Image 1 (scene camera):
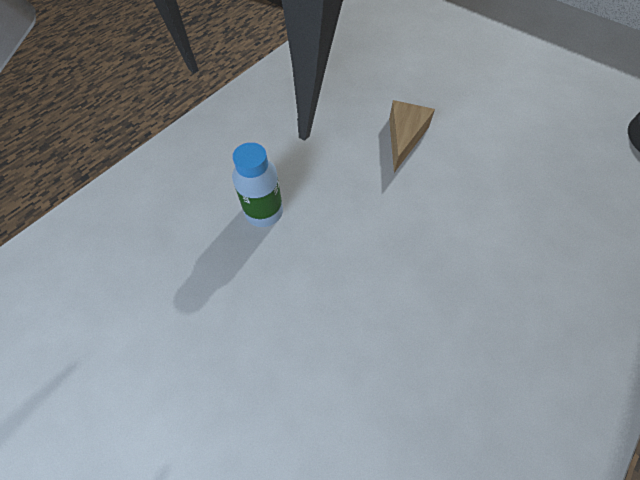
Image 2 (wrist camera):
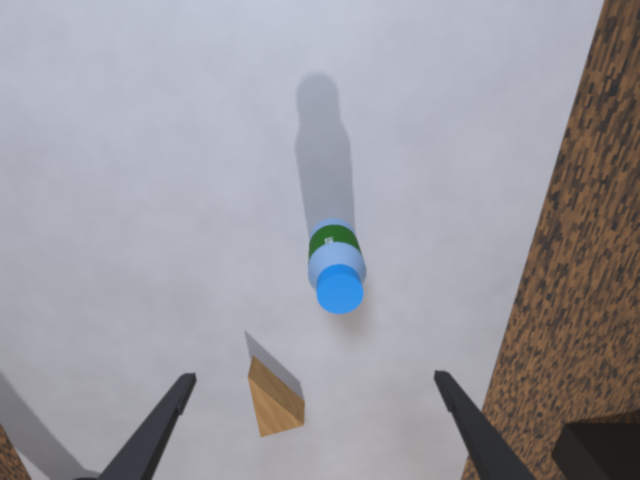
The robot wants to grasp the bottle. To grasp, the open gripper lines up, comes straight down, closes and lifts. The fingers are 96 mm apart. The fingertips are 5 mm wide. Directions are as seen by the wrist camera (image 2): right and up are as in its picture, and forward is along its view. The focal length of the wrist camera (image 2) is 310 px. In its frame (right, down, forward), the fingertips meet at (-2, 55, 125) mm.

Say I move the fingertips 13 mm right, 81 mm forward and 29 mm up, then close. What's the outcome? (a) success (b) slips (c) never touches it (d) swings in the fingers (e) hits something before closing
a

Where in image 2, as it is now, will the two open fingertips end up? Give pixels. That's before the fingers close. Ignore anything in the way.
(264, 278) and (409, 277)

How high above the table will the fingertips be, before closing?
61 mm
